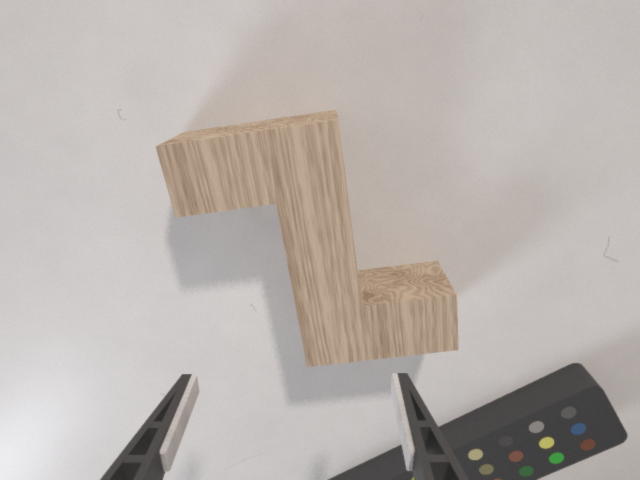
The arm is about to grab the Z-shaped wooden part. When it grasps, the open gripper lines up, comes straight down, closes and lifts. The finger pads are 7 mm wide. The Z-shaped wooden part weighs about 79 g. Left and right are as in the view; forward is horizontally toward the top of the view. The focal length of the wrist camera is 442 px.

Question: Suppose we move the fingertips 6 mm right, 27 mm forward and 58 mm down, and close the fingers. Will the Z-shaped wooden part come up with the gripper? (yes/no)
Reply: yes

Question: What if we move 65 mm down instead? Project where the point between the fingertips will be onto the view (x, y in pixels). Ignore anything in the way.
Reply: [303, 282]

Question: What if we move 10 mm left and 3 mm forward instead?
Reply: [262, 374]

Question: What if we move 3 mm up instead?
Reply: [294, 388]

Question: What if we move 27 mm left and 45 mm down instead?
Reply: [234, 306]

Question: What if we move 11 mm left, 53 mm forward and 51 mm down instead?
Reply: [269, 172]

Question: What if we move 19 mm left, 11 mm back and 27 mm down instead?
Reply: [249, 357]

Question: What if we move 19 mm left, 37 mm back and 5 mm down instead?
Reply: [241, 456]
